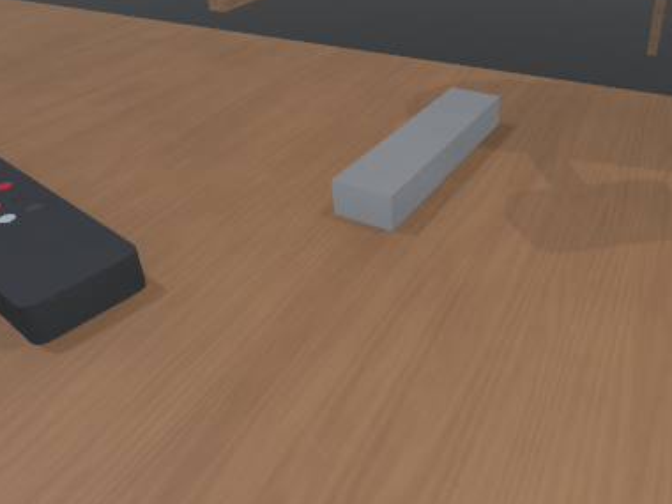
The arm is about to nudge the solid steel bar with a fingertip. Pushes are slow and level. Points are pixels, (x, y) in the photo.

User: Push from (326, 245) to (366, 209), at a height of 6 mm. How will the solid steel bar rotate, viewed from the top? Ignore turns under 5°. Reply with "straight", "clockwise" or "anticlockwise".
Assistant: straight
